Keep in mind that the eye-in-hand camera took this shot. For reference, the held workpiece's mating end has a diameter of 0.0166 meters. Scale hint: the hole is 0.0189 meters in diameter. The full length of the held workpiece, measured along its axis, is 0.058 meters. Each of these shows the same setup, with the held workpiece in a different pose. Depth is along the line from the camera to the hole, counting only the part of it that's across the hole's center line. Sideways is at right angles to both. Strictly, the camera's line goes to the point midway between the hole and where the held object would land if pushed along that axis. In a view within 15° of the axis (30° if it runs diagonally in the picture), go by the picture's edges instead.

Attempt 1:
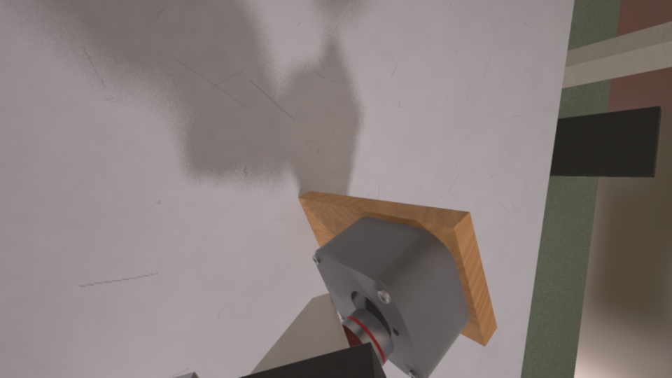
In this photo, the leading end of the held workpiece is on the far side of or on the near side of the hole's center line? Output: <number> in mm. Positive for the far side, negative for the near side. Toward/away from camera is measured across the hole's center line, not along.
-4.1

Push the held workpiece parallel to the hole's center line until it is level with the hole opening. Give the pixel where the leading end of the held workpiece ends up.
(381, 322)

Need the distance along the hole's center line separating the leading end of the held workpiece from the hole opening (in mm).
3.4 mm

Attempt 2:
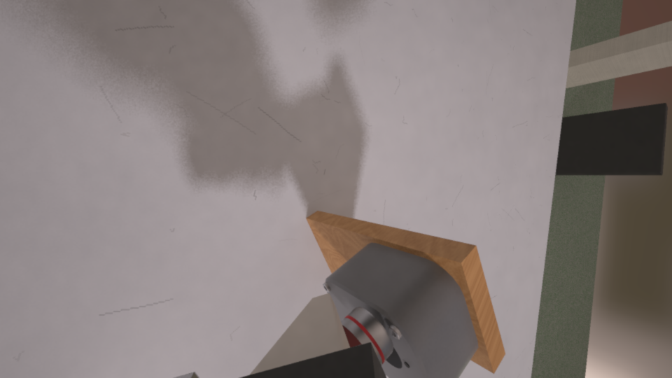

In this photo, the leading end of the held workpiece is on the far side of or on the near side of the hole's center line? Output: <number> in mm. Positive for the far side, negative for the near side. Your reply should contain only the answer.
-14.1

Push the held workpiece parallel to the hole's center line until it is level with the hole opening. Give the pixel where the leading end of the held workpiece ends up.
(379, 322)

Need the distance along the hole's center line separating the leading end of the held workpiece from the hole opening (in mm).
2.5 mm

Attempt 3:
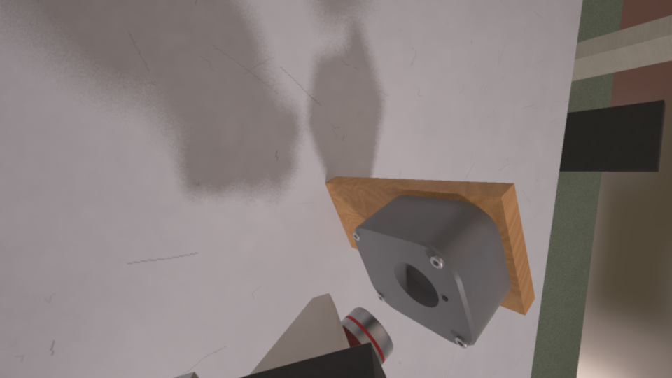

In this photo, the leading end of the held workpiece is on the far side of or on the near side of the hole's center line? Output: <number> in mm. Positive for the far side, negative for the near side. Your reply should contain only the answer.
0.0

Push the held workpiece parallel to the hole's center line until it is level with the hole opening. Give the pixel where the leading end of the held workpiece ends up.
(414, 284)

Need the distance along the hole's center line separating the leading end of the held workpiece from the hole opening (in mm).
21.6 mm

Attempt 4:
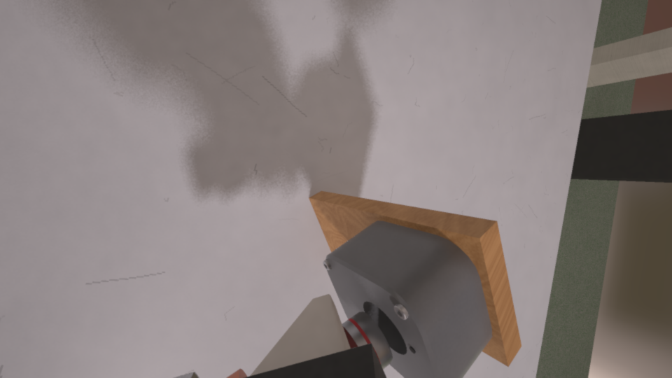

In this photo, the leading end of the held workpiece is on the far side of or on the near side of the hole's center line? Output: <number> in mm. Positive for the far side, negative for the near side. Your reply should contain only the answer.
0.0

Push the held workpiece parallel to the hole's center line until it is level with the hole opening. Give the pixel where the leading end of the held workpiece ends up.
(383, 327)

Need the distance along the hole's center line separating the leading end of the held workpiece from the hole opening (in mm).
3.7 mm

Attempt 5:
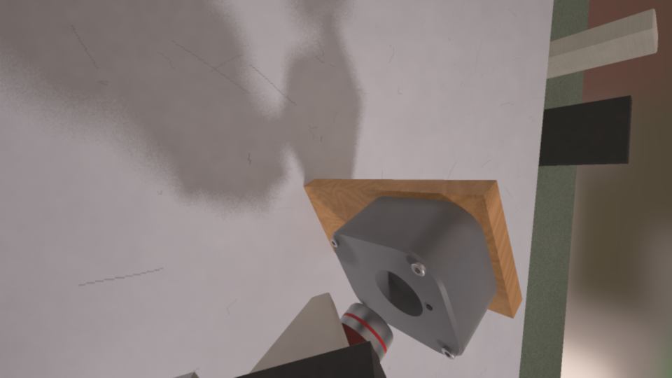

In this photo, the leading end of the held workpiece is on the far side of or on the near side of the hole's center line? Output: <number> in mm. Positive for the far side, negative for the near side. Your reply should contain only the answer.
4.5

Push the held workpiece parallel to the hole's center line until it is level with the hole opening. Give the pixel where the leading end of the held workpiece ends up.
(392, 296)

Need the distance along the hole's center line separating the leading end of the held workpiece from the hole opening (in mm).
11.5 mm

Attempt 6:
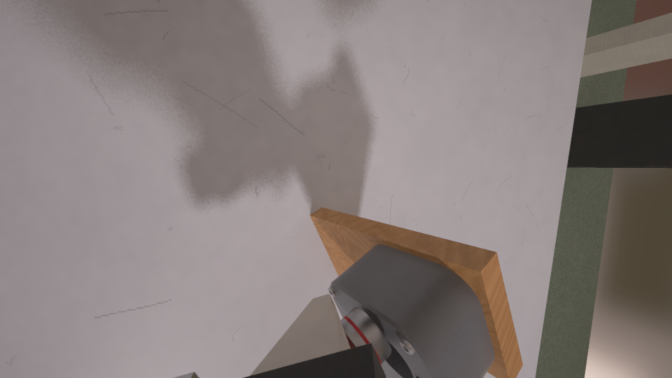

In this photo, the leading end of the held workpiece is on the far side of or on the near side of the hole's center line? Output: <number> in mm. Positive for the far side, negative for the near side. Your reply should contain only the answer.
-10.8

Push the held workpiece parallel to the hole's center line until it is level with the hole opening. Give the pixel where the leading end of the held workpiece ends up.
(376, 324)

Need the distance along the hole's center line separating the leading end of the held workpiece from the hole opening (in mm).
1.7 mm

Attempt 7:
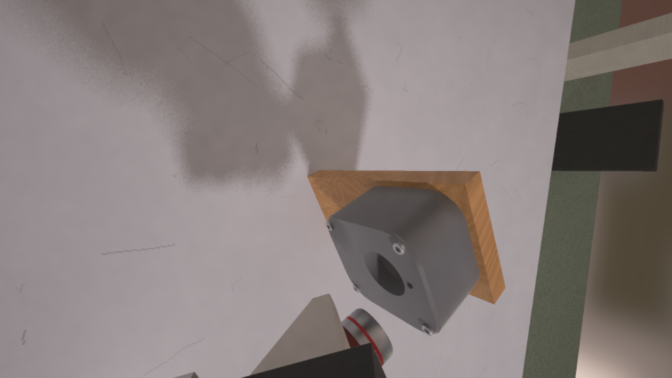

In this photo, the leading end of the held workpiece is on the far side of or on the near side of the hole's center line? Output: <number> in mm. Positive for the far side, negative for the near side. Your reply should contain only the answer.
0.6

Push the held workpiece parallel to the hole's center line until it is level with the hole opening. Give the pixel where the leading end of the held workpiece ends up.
(404, 297)

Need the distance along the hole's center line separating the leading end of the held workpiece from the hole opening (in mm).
15.5 mm

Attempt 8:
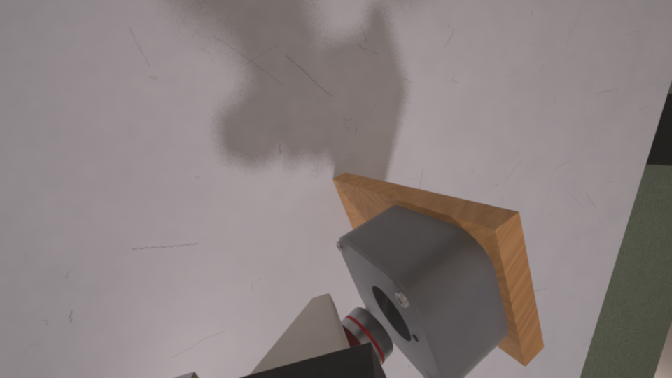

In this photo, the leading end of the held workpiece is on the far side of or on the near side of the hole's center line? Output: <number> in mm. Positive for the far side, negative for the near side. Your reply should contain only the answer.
2.9

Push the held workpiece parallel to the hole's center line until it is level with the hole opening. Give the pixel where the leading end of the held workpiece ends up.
(390, 316)

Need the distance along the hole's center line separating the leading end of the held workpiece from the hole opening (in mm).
6.6 mm
